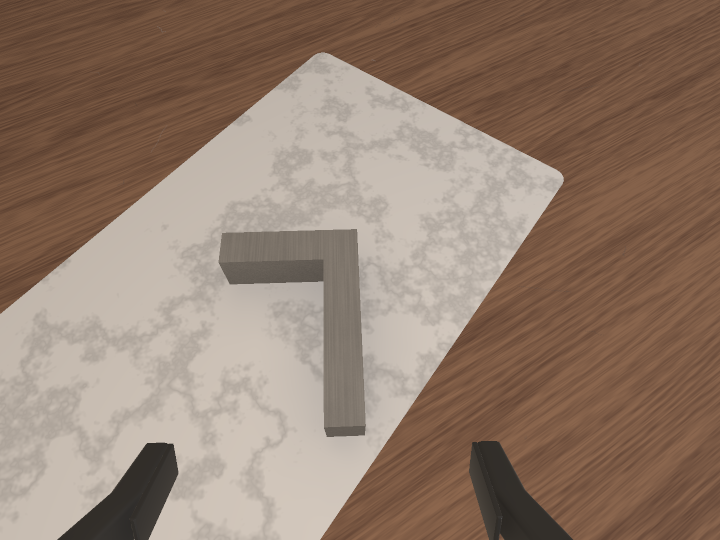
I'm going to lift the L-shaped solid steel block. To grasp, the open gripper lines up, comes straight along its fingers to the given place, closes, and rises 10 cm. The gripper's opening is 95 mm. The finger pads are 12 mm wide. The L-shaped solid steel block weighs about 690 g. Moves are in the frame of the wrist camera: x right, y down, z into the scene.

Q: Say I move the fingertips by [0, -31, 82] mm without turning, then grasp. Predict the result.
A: The fingers miss it, and close on air.

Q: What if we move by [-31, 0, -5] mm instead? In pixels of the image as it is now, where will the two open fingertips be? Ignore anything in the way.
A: [70, 464] and [374, 462]

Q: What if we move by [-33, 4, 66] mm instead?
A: [160, 410] and [364, 409]

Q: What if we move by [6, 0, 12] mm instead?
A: [206, 444] and [479, 443]

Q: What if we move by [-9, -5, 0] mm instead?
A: [148, 441] and [442, 440]

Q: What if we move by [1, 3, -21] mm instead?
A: [150, 498] and [490, 496]

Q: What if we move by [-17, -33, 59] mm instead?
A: [189, 331] and [401, 330]
